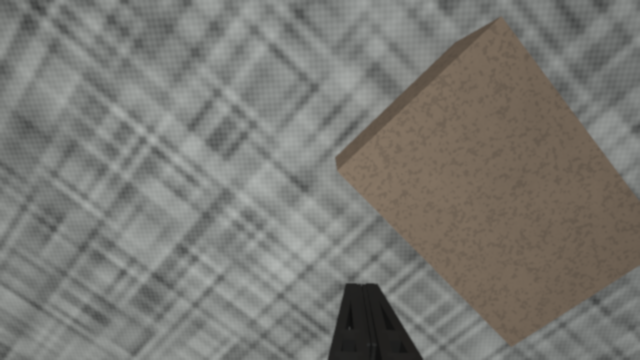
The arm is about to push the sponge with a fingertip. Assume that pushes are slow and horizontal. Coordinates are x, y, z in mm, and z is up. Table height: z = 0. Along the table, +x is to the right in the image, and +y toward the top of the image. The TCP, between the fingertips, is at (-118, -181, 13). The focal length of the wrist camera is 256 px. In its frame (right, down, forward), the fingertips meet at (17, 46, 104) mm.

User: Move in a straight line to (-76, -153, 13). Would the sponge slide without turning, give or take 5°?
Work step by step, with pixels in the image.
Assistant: The push goes from (360, 293) to (476, 231).
In the image, it goes mostly right.
The center of mass is at (483, 195).
The push's line passes below the center of mass.
Pushing right, below the center of mass, turns it counterclockwise.
Answer: No.
